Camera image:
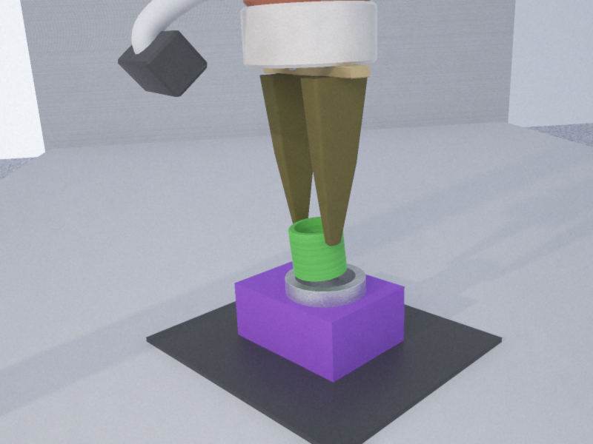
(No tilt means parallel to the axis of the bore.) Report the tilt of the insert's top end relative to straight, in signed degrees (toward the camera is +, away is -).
+3°
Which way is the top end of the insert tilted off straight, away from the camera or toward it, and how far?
Toward the camera, 3 degrees
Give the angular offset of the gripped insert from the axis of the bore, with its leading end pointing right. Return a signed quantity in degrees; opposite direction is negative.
5
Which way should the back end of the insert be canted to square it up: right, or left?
It should be canted right.
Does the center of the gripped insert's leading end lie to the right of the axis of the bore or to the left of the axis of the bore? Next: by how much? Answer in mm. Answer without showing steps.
2.9 mm left
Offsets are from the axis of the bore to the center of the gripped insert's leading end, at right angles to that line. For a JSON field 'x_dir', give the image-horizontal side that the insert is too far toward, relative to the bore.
left
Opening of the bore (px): (325, 275)
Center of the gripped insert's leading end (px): (320, 269)
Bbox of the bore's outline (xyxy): [295, 264, 355, 287]
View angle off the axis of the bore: 68°
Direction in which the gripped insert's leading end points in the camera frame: [0.13, 0.93, 0.33]
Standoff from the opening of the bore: 5.9 mm
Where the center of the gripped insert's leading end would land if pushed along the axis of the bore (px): (320, 278)
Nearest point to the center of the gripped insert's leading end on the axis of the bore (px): (324, 267)
